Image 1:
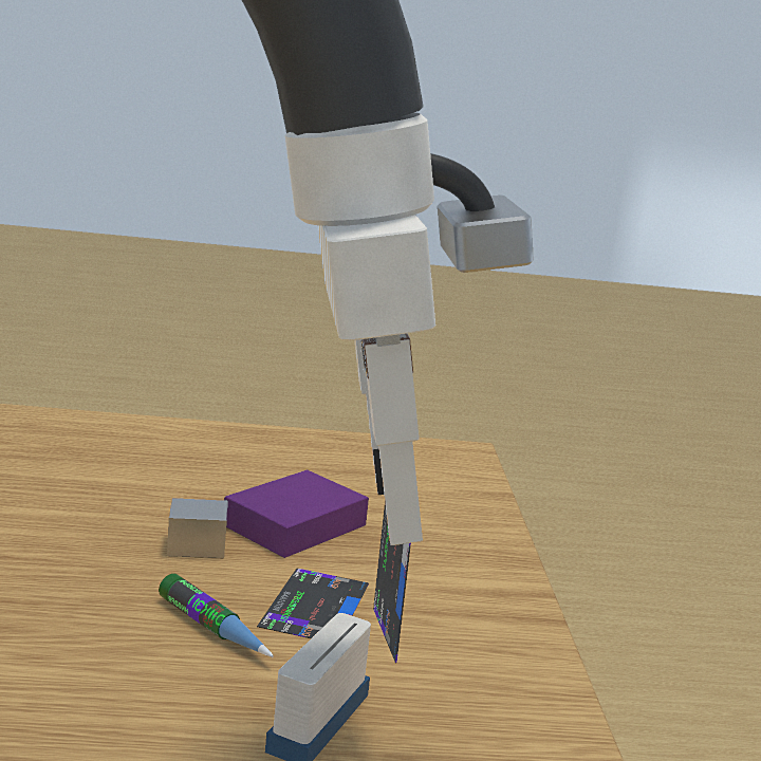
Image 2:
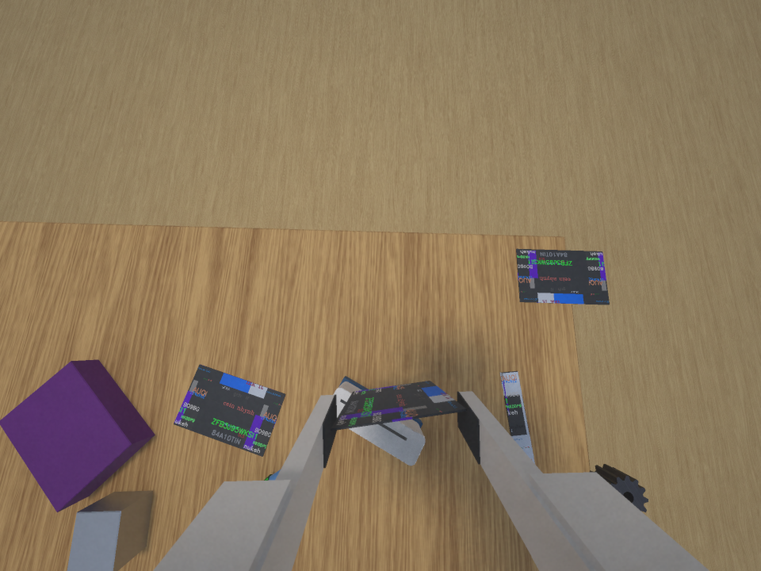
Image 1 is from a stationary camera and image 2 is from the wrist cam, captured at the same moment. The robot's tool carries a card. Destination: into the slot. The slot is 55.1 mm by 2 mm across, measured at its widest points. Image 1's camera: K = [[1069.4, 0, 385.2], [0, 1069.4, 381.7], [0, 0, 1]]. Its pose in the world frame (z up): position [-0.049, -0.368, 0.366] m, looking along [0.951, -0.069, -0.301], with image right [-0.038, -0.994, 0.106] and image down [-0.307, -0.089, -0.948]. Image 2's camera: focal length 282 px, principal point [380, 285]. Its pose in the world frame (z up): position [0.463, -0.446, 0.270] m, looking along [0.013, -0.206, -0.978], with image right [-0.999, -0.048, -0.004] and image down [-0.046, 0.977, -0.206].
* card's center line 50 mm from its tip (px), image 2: [394, 401]
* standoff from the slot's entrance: 15.8 mm
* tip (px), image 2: [391, 386]
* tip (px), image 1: [384, 635]
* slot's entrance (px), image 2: [373, 419]
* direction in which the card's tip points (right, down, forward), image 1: [-0.10, 0.95, 0.30]
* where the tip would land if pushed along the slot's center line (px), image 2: [390, 383]
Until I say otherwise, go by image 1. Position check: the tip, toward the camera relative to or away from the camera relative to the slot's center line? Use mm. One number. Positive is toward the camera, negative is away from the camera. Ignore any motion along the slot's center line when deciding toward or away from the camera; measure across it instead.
10.0
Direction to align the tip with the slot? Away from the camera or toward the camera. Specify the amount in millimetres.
away, 10.0 mm
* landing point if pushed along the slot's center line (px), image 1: [381, 660]
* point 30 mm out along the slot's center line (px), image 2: [371, 432]
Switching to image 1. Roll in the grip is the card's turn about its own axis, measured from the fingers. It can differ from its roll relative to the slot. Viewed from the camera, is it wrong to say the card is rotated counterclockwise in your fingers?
No
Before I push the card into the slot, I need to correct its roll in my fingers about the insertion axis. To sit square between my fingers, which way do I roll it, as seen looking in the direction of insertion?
Clockwise
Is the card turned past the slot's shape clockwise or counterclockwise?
counterclockwise
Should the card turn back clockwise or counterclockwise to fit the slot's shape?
clockwise
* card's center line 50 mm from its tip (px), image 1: [393, 551]
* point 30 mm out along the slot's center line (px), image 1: [339, 596]
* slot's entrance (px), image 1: [334, 645]
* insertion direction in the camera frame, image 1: [-0.11, 0.95, 0.30]
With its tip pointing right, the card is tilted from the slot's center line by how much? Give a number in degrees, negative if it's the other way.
0
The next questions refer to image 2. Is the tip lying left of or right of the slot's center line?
right
